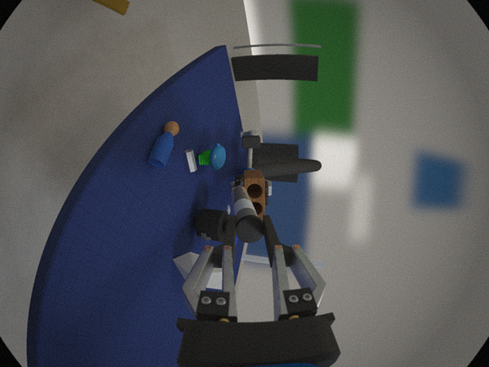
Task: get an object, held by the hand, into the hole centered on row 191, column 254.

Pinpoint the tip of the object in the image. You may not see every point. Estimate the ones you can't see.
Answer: (238, 193)
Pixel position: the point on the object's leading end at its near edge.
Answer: (237, 186)
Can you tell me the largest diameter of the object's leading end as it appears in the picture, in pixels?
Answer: 14 px
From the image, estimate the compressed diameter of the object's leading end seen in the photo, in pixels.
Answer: 13 px
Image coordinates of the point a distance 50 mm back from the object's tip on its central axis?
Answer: (242, 205)
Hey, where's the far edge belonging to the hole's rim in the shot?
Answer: (255, 198)
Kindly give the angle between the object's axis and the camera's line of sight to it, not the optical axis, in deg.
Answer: 20.0°
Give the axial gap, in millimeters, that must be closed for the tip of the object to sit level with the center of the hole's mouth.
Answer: Unclear at this size: probably 0 to 26 mm. A closer look would help.
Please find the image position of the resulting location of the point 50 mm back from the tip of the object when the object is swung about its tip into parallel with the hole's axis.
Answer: (238, 204)
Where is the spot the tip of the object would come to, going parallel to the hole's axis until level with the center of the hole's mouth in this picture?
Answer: (238, 189)
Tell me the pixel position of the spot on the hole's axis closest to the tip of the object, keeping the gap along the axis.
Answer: (255, 194)
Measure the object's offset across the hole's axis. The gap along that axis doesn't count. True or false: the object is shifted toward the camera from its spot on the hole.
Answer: True
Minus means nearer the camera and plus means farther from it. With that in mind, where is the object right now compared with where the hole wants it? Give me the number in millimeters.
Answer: -6.8 mm
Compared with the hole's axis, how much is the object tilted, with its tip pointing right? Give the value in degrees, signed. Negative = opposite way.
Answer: -5.6
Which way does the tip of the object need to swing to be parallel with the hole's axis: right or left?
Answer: right
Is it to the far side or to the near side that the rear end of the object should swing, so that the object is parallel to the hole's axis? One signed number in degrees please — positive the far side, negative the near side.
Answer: -1.9
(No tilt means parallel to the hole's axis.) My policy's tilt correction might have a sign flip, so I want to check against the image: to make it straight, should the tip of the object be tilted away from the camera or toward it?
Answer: The tip should be tilted away from the camera.
